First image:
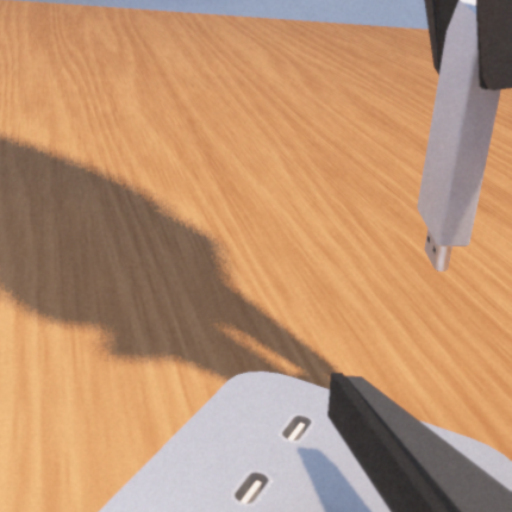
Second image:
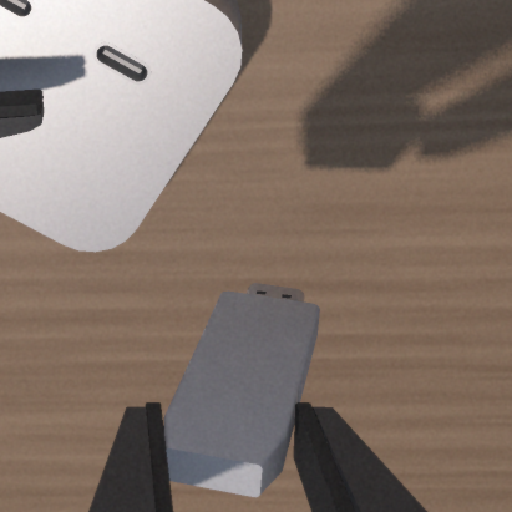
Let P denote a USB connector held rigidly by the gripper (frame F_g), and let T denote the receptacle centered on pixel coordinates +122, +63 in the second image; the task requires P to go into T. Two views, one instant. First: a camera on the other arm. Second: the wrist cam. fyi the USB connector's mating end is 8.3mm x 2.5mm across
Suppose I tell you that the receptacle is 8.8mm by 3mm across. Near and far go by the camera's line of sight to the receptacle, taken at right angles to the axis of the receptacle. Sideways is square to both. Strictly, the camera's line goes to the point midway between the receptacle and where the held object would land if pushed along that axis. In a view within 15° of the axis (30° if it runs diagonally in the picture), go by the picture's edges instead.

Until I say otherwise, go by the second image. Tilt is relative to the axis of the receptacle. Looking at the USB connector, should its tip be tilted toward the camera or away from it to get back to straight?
toward
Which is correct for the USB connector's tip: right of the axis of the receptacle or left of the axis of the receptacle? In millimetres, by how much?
right, 25.3 mm
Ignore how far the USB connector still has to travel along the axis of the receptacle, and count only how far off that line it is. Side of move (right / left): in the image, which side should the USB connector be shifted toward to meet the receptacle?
Left
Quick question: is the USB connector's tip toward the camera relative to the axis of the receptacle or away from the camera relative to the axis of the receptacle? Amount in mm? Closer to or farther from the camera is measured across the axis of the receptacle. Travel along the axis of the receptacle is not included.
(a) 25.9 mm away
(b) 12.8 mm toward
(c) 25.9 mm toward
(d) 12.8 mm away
a
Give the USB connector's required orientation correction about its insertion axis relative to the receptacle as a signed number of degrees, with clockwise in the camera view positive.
29°
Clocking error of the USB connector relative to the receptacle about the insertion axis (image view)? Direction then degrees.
CCW 29 deg
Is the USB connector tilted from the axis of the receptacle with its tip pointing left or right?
right
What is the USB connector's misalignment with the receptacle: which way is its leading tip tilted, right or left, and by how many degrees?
Right, 11 degrees
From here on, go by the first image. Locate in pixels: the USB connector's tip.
(435,259)
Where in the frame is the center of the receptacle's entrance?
(296,427)
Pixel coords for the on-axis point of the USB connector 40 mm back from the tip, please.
(474,53)
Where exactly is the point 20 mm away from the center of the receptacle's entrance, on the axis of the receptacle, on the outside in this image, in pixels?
(316,320)
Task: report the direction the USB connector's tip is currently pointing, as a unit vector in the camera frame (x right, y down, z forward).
[0.05, 0.88, 0.48]
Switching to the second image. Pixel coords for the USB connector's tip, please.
(276,292)
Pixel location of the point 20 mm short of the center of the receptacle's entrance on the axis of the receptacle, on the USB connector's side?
(110,112)
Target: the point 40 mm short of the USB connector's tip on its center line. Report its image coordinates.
(225,435)
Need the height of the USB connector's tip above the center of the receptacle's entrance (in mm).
23.1 mm
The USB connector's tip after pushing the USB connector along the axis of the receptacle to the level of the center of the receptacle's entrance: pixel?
(271,219)
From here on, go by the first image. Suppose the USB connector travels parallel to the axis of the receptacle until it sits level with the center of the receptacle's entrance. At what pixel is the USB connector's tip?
(411,371)
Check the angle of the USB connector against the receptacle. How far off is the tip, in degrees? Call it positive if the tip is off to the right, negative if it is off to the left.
+2°
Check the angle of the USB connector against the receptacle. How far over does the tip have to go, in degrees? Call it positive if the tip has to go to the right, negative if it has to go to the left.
-2°
